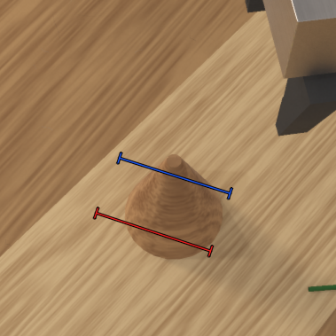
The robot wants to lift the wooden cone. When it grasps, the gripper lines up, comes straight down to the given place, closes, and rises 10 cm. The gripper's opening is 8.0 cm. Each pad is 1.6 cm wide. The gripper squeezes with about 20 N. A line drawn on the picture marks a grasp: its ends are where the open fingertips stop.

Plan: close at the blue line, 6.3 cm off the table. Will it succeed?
Yes
